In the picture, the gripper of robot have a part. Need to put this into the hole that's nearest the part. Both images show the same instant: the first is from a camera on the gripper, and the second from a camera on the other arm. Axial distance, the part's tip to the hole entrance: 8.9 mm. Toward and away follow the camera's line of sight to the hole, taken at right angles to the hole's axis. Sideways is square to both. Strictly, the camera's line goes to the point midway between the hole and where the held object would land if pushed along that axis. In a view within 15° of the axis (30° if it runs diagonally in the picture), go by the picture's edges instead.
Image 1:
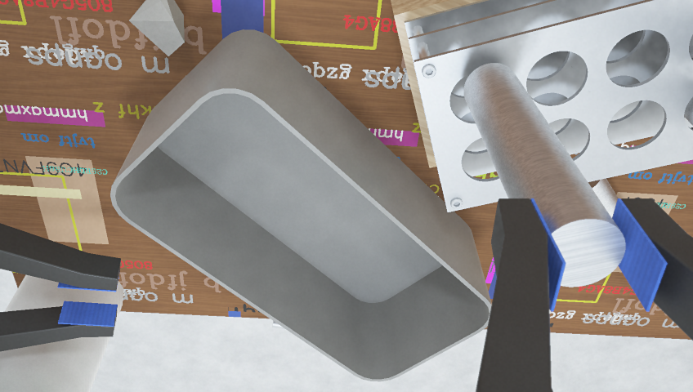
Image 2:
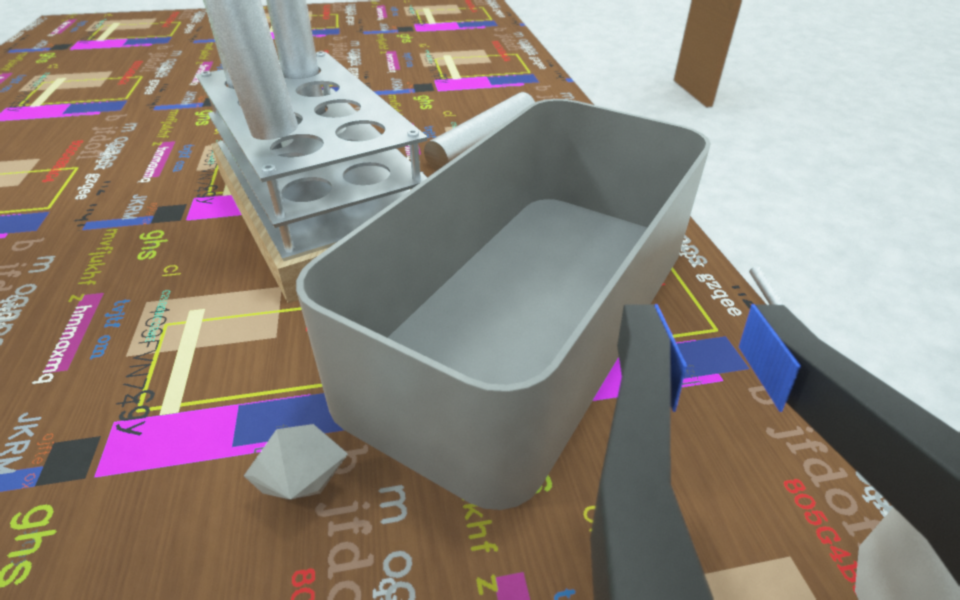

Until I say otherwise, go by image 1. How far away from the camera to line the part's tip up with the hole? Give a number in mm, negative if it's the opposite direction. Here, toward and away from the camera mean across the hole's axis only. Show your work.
Image 1: tip at (490, 88), hole at (479, 98)
Image 2: tip at (274, 129), hole at (297, 145)
Let g be the gap along the axis, d the offset away from image 1's camera, and s the offset to the right in image 1
s ≈ 6.1 mm
In image 1 it looks -2.0 mm out along the axis: 0.51 g + 0.86 d - 0.02 s = -2.0
In image 2 it looks 9.1 mm out along the axis: 0.91 g + 0.17 d + 0.38 s = 9.1
Solving: g = 8.8 mm, d = -7.4 mm
Answer: 7.4
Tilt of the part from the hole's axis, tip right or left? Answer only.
Left
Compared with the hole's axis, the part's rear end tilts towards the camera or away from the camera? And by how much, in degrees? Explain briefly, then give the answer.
Tip at (490, 88)
50 mm back along its center line: (519, 141)
If it were straight, that would be at (518, 150)
The difference has a component of 7.2 px towards the camera
At about 2.21 px/mm, that's 7.2 / 2.21 = 3.3 mm
Its rear end leans asin(3.3 / 50) = 4° that way, so its tip points away from the camera
Answer: Towards, 4 degrees
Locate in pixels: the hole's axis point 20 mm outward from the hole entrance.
(488, 120)
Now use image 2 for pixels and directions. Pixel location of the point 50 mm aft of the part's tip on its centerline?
(239, 24)
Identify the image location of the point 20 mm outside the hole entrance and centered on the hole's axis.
(288, 107)
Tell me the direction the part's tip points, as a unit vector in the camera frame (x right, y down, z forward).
[0.07, 0.74, 0.67]
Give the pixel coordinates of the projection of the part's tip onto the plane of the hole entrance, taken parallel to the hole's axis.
(278, 145)
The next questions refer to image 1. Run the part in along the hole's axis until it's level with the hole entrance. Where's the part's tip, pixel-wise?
(486, 79)
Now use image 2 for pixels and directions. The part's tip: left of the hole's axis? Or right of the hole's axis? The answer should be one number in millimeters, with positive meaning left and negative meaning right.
9.2
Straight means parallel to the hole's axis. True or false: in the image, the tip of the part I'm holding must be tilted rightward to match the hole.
False
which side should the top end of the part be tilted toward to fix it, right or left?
right
